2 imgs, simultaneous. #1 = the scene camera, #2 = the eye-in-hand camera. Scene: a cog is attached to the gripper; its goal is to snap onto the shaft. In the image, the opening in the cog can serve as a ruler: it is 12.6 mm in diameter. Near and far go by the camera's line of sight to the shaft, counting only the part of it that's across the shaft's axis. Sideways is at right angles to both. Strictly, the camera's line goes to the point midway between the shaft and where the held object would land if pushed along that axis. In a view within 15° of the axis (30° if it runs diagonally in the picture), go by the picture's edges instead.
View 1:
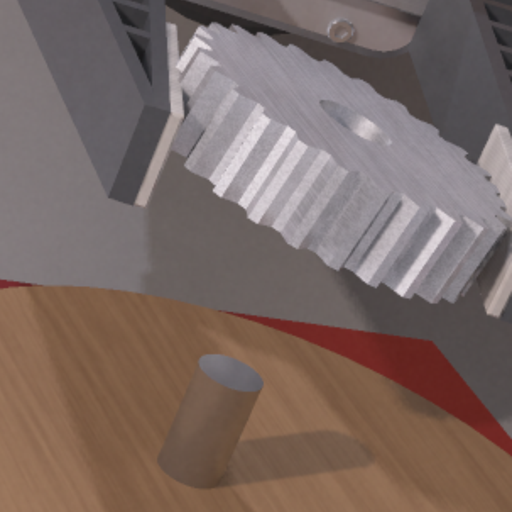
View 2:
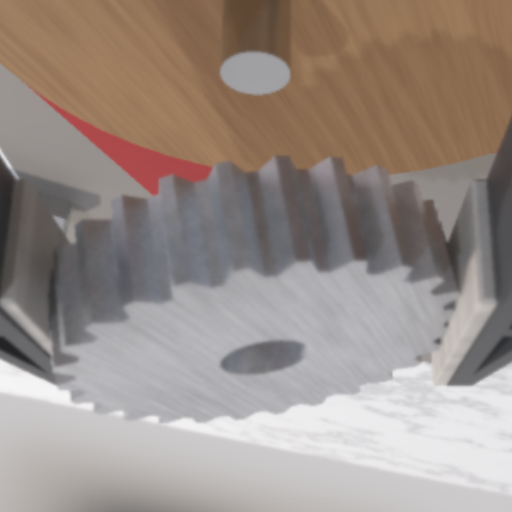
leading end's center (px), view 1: (306, 195)
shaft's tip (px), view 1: (231, 372)
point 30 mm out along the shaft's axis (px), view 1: (300, 214)
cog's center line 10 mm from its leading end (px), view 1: (341, 143)
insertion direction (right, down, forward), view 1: [-0.26, 0.84, 0.48]
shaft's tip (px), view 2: (255, 74)
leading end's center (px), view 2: (249, 270)
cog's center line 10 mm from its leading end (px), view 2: (260, 332)
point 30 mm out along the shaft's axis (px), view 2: (251, 249)
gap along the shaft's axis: 33 mm
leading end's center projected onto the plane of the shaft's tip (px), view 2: (253, 73)
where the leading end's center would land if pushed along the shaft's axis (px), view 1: (229, 372)
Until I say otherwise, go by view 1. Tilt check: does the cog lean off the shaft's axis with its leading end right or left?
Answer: left
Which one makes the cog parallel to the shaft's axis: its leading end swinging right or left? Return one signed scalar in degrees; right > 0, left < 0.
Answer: 9
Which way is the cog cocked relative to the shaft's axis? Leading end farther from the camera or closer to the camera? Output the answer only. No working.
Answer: closer
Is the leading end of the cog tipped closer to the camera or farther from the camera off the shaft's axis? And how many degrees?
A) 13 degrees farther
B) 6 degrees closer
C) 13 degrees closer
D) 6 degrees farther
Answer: B
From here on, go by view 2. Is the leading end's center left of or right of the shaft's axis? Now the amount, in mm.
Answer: 0 mm
